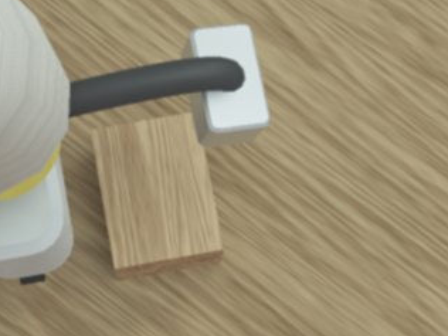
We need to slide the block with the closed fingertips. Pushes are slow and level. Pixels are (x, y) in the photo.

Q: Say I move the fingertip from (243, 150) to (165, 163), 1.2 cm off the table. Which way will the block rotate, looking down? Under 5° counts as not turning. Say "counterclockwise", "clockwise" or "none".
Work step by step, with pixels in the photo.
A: In the photo, it goes mostly left.
The center of mass is at (156, 197).
The push's line passes above the center of mass.
Pushing left, above the center of mass, turns it counterclockwise.
Answer: counterclockwise
